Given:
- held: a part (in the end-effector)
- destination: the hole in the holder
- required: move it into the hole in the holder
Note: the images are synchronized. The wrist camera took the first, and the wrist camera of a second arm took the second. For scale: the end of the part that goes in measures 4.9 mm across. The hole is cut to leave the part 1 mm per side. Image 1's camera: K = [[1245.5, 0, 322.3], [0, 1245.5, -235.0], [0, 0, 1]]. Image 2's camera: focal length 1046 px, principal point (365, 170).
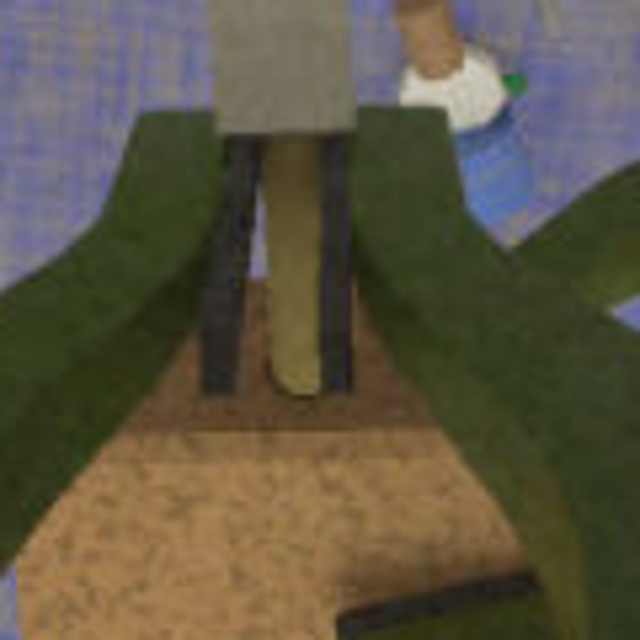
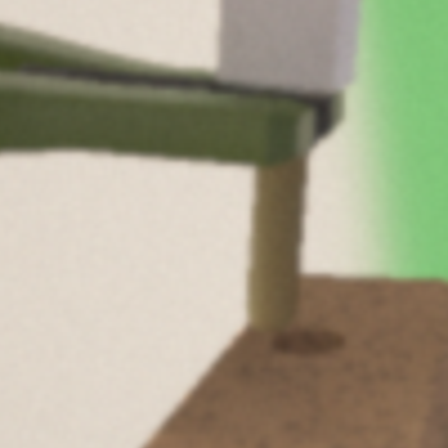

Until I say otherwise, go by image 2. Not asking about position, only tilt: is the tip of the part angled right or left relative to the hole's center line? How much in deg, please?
left, 6°
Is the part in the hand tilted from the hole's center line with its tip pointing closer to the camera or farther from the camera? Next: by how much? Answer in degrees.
0°
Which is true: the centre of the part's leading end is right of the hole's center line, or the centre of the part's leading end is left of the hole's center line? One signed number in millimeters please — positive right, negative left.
-3
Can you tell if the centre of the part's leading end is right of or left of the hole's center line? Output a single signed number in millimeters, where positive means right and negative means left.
-3
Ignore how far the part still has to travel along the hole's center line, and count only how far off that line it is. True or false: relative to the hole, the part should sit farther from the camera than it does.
False
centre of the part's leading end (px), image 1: (305, 389)
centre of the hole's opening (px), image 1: (304, 369)
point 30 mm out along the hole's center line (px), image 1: (293, 23)
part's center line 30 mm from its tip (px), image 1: (283, 18)
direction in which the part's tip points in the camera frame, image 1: [0.05, 0.99, 0.11]
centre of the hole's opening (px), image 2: (308, 341)
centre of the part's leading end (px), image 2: (270, 330)
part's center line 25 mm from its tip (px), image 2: (289, 59)
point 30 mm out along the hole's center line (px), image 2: (300, 11)
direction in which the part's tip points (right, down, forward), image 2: [-0.09, 0.98, 0.18]
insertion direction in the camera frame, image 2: [0.01, 0.98, 0.20]
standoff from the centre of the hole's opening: 1 mm
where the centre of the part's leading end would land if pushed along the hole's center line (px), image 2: (270, 340)
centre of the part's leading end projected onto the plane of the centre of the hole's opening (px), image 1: (305, 400)
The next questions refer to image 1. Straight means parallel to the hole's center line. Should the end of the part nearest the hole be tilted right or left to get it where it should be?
left
